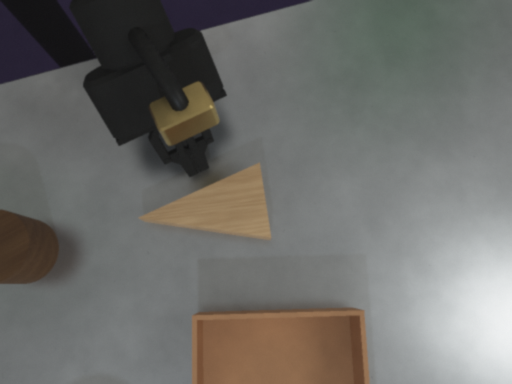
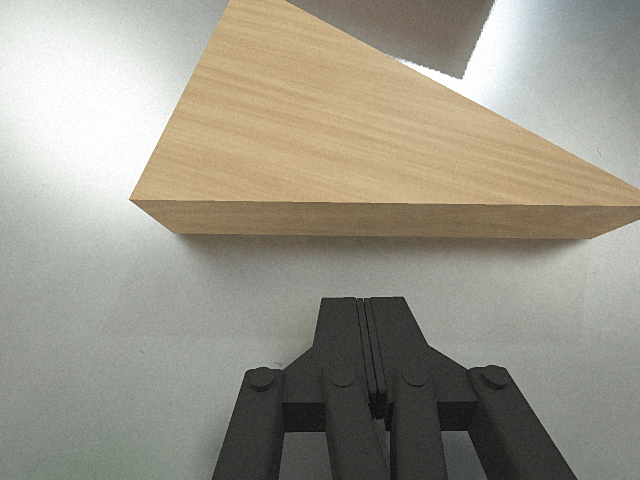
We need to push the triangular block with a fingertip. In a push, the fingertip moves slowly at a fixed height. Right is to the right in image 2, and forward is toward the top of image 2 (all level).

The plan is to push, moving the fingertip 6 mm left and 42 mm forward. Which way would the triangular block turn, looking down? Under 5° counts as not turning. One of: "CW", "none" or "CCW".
none

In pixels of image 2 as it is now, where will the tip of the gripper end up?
(338, 165)

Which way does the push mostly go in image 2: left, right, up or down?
up

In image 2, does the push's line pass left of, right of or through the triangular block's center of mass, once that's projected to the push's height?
Through it
